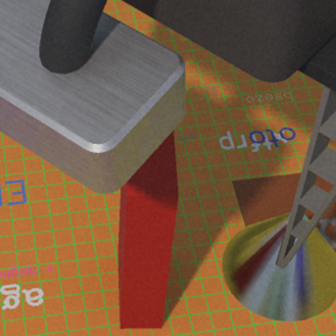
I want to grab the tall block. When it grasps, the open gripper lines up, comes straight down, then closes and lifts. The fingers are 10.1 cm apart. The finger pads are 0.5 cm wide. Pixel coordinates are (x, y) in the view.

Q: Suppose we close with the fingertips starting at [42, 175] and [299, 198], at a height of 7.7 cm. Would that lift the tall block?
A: Yes.
